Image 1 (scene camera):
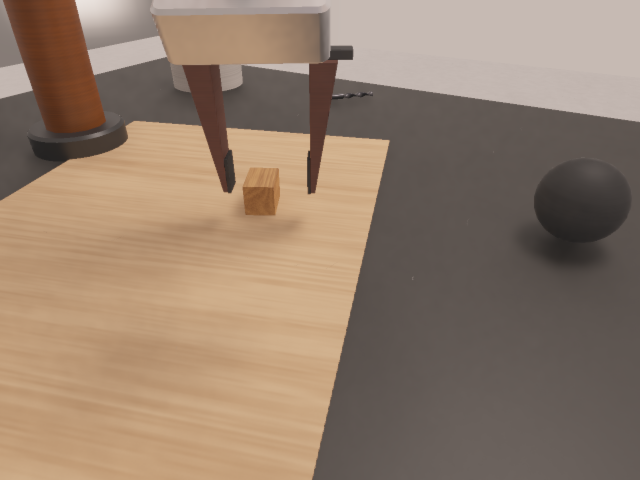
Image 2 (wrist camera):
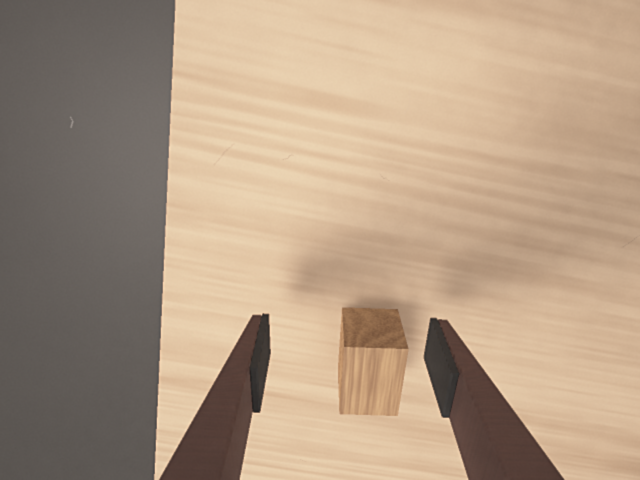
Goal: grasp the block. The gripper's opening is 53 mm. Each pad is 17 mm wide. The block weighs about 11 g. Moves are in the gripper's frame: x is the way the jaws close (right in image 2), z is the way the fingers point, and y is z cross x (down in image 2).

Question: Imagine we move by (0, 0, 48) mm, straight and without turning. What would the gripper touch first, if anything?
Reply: The table

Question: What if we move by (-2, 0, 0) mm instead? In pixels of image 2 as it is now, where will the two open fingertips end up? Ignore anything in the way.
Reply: (264, 333) and (420, 337)

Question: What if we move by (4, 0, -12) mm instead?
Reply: (278, 357) and (447, 362)
